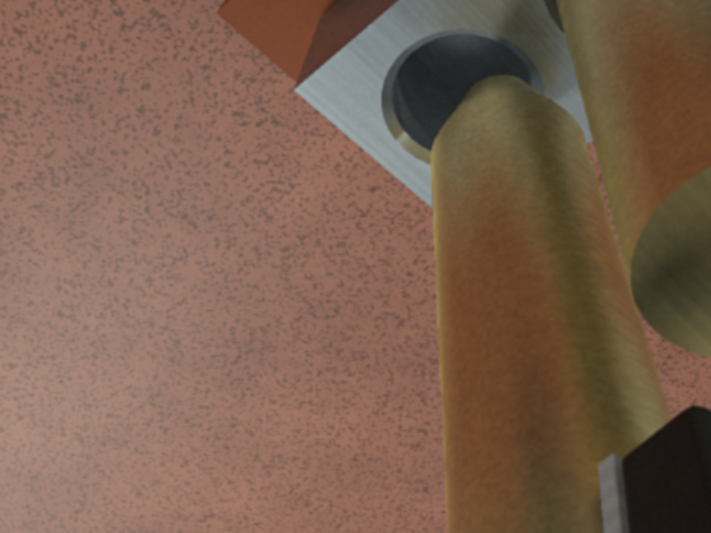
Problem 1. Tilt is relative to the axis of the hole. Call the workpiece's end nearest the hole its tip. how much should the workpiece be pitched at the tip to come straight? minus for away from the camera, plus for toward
-4°
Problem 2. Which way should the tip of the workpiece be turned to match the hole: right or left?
Right
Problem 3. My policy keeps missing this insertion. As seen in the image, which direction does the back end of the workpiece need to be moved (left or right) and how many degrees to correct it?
Left, 3 degrees
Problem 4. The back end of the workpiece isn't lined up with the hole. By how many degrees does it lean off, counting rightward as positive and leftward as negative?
+3°
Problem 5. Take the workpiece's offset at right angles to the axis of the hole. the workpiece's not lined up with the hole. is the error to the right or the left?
to the right
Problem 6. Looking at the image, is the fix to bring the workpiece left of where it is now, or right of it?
The fix is to bring it left.
